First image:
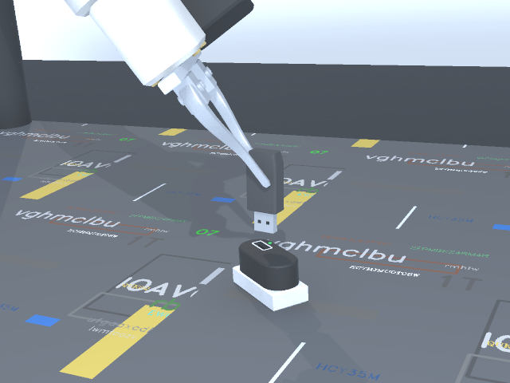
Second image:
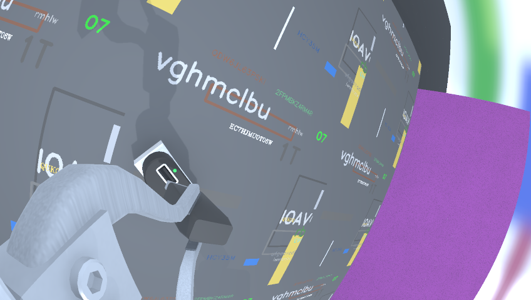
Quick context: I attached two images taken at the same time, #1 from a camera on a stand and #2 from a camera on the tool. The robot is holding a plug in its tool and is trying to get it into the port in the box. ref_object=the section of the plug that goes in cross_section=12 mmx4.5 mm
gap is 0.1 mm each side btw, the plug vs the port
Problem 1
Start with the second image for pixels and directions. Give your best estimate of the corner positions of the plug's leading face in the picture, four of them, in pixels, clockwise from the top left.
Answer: [167, 179], [188, 186], [184, 194], [164, 187]

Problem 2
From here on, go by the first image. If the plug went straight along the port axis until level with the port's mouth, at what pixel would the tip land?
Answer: [266, 247]

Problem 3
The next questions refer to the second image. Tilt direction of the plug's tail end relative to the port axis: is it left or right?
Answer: right

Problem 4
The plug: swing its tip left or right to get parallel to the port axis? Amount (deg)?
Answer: right, 3°

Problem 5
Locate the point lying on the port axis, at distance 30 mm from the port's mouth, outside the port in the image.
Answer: [180, 200]

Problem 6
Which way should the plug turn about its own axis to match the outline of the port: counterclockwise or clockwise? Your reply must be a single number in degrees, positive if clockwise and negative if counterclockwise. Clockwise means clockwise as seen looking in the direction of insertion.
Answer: +31

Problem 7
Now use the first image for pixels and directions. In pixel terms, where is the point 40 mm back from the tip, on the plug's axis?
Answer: [264, 159]

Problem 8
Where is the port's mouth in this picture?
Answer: [262, 245]

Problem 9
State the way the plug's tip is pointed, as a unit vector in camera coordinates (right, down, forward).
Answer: [0.02, 0.96, 0.28]

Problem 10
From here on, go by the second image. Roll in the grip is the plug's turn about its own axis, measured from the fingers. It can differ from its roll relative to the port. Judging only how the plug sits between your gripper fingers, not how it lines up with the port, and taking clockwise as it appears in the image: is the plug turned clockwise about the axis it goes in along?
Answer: Yes

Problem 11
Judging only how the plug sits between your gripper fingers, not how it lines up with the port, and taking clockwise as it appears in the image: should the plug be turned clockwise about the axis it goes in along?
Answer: No

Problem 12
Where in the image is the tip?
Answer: [176, 187]

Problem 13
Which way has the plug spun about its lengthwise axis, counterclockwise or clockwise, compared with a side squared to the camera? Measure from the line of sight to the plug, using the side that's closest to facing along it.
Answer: counterclockwise

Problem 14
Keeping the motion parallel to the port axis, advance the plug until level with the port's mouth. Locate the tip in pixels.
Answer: [172, 180]

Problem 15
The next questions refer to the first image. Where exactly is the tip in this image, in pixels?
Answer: [265, 231]

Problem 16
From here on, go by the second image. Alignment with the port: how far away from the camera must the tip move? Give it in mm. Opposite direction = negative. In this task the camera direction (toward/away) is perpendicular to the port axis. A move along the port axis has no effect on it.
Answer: -4

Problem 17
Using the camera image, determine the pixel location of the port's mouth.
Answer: [167, 176]

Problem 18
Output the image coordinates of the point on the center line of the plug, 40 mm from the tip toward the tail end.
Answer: [206, 226]
